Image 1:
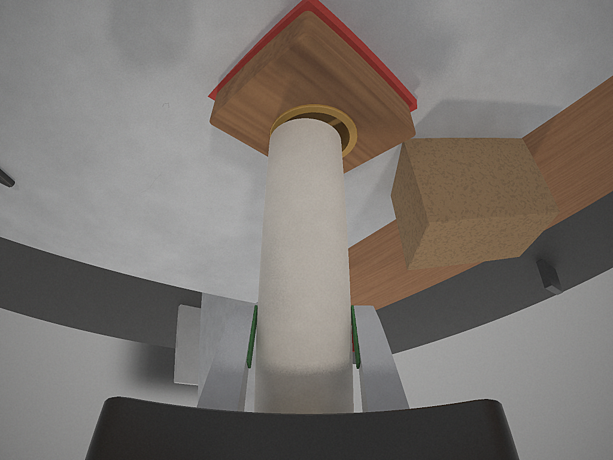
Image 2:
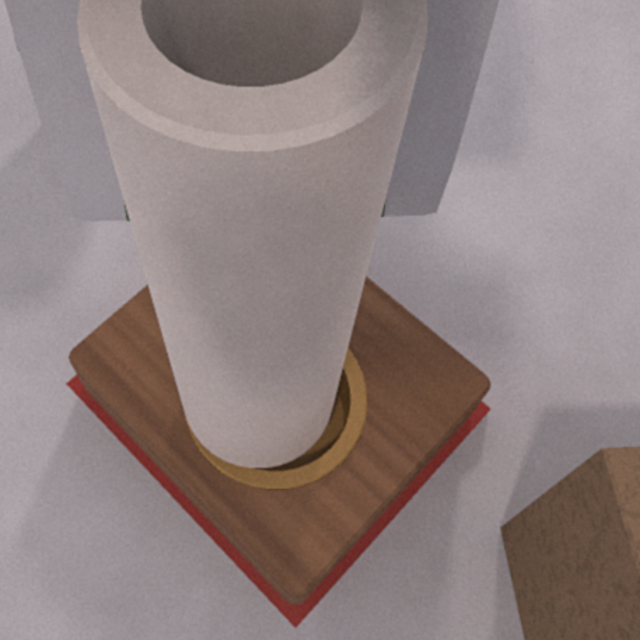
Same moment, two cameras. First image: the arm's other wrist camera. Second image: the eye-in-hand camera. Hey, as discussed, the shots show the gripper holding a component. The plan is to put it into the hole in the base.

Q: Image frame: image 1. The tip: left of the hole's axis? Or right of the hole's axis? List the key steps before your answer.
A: Tip at (305,143), hole at (313,138)
Gap along the axis ≈ 3.2 mm
Pushed straight in, it lands at (305,139)
Its miss has a component of 8.3 px left
Scale that way ≈ 2.01 px/mm
Offset = 8.3 / 2.01 = 4.1 mm
So: left

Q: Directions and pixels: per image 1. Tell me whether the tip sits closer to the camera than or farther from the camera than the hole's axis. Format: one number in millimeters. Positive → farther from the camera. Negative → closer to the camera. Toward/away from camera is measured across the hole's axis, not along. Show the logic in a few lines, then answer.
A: Image 1: tip at (305,143), hole at (313,138)
Image 2: tip at (257,392), hole at (275,395)
Let g be the gap along the axis, d the offset away from image 1's camera, and s the offset to the right in image 1
s ≈ -4.1 mm
In image 1 it looks 2.5 mm out along the axis: 0.73 g + 0.68 d + 0.01 s = 2.5
In image 2 it looks 0.5 mm out along the axis: 0.32 g - 0.95 d + 0.06 s = 0.5
Solving: g = 3.2 mm, d = 0.3 mm
So: 0.3

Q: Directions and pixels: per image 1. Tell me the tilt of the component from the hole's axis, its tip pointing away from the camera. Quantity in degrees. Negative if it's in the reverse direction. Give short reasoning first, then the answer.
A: Tip at (305,143)
50 mm back along its center line: (304,234)
If it were straight, that would be at (304,234)
The difference has a component of 0.5 px farther from the camera
At about 1.09 px/mm, that's 0.5 / 1.09 = 0.5 mm
Its tail end leans asin(0.5 / 50) = 1° that way, so its tip points closer to the camera
So: -1

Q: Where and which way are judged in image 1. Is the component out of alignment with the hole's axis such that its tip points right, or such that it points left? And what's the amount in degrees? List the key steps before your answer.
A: Tip at (305,143)
50 mm back along its center line: (304,234)
If it were straight, that would be at (304,234)
The difference has a component of 0.0 px left
At about 2.41 px/mm, that's 0.0 / 2.41 = 0.0 mm
Its tail end leans asin(0.0 / 50) = 0° that way
So: 0°
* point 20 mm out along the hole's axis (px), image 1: (314,170)
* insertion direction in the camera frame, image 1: [0.00, -0.89, 0.46]
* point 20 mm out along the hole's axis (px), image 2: (276,365)
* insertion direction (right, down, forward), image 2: [0.02, 0.47, 0.88]
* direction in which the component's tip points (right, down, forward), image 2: [0.02, 0.46, 0.89]
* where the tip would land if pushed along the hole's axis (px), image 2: (257,396)

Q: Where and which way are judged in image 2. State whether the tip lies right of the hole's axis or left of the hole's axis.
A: left

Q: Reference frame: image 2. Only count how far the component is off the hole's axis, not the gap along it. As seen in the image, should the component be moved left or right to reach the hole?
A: Right
